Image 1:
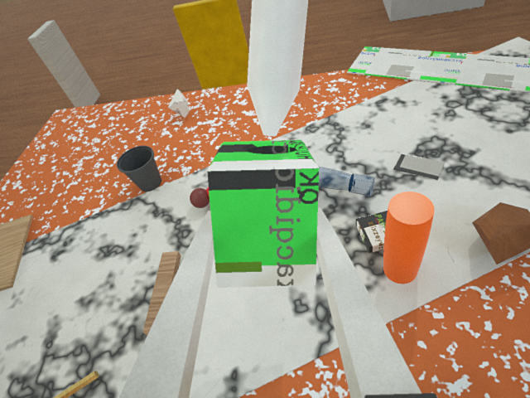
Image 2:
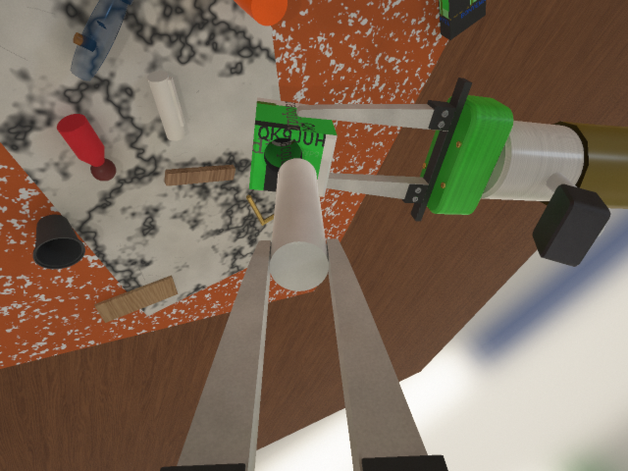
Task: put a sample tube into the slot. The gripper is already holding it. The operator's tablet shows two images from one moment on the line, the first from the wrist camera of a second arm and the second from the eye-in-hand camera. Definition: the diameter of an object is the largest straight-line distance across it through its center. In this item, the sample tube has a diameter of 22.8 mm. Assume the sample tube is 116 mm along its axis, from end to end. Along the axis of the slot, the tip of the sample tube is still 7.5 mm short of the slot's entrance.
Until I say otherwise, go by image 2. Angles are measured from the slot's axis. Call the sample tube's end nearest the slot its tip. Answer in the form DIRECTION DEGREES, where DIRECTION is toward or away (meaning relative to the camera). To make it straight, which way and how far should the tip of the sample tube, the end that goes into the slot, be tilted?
toward 6
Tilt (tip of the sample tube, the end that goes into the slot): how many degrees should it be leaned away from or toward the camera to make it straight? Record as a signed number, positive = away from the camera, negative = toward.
-6°
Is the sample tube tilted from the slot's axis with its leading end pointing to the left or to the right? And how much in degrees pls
2 deg right
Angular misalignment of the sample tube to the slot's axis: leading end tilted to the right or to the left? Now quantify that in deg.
2 deg right
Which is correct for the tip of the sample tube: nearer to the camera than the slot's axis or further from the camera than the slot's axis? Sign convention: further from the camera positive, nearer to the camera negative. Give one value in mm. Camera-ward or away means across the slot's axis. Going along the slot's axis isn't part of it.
+2.8
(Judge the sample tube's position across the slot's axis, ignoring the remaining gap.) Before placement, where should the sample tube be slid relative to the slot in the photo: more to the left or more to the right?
It should be slid more to the left.
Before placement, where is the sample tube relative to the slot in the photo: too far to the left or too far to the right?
It's too far to the right.
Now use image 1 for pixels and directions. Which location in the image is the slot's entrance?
[271, 147]
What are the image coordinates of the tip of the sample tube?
[269, 135]
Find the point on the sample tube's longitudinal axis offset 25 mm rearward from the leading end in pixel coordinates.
[274, 76]
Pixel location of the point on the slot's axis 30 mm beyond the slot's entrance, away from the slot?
[270, 82]
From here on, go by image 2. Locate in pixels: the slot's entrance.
[283, 157]
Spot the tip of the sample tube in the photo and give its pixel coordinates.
[296, 165]
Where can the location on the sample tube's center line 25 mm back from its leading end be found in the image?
[297, 179]
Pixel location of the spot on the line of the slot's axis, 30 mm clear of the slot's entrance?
[284, 178]
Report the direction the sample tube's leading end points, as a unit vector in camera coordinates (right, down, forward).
[-0.04, -0.49, 0.87]
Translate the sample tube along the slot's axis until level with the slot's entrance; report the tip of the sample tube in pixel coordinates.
[296, 160]
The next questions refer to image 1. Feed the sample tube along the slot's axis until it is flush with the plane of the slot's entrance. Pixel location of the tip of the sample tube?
[270, 151]
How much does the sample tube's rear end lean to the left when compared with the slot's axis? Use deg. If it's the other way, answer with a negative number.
-6
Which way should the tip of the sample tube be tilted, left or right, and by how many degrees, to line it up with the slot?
Right, 6 degrees
